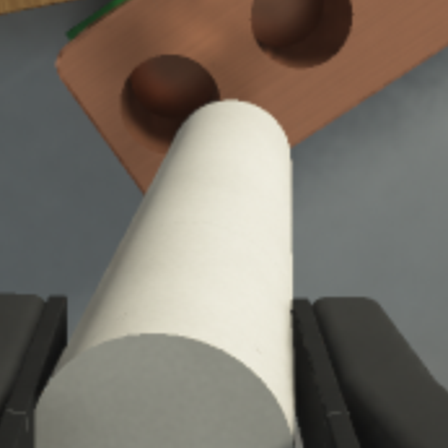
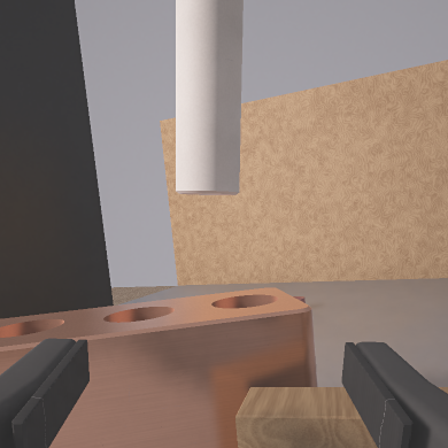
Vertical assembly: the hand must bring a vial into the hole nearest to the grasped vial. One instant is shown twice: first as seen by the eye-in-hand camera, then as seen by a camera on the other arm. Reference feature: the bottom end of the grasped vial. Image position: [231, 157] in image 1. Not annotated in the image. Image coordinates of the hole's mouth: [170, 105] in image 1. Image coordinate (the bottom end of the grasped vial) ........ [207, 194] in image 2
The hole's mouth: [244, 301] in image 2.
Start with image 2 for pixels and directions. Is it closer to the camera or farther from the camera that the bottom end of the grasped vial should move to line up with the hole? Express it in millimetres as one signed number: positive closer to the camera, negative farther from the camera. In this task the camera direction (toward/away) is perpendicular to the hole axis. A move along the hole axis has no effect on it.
10
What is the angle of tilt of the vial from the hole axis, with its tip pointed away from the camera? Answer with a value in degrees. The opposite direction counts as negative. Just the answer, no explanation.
2
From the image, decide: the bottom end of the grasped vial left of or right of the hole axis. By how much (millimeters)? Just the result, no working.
11 mm left
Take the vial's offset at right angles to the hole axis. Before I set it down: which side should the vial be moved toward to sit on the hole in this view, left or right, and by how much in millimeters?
Right, 11 millimeters
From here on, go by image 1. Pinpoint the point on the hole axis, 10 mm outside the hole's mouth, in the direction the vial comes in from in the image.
[169, 111]
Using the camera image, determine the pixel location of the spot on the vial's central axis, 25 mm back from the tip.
[223, 190]
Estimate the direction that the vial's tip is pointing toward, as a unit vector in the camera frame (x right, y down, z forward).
[0.07, -0.26, 0.96]
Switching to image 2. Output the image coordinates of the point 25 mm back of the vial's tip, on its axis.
[208, 133]
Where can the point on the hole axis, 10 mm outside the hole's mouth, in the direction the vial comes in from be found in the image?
[242, 277]
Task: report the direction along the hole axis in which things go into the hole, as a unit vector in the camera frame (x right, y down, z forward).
[0.09, 0.99, 0.12]
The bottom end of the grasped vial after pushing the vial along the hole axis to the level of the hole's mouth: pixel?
[218, 299]
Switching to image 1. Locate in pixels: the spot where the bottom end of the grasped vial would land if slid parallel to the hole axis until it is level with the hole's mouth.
[222, 118]
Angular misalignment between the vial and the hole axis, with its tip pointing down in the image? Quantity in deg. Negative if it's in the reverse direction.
-1
